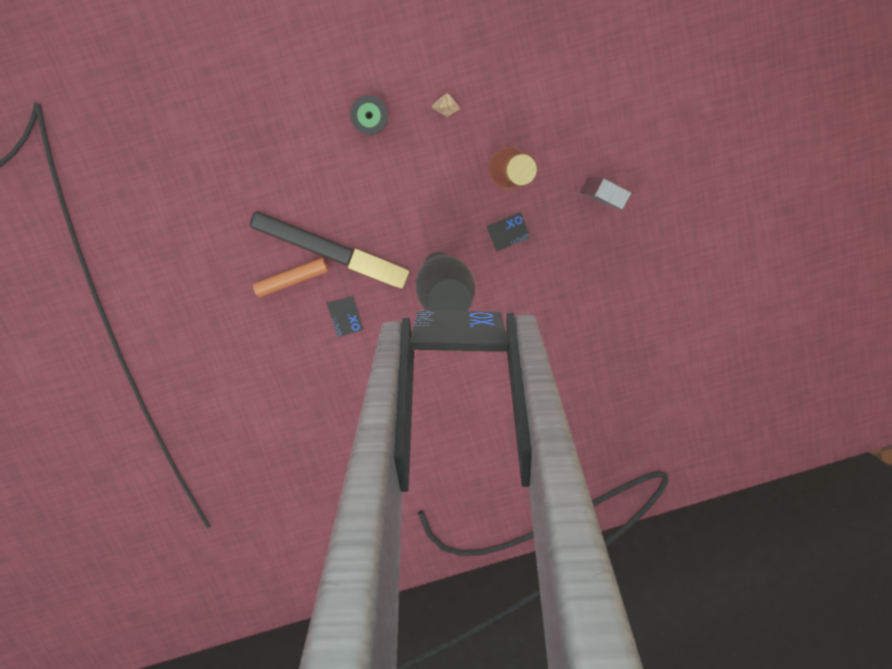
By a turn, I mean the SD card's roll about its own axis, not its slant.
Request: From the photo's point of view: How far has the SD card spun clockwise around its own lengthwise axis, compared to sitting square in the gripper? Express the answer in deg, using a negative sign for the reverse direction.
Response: 4

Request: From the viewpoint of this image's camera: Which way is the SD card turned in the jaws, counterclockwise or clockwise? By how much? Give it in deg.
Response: 4° clockwise

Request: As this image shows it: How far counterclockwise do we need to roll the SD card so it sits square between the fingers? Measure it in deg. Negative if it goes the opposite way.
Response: 4

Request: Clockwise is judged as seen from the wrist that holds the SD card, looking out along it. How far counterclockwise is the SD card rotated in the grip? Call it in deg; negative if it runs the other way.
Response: -4
